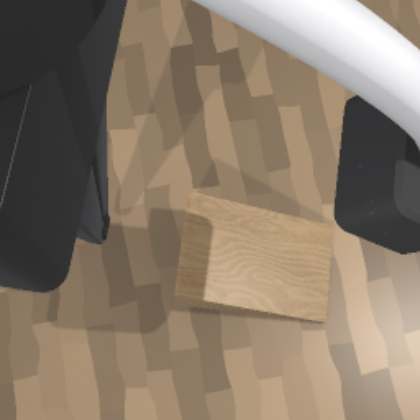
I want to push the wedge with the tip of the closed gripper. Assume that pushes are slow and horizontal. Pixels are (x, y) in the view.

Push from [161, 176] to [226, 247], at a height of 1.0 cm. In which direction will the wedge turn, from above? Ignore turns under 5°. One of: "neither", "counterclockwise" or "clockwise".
neither
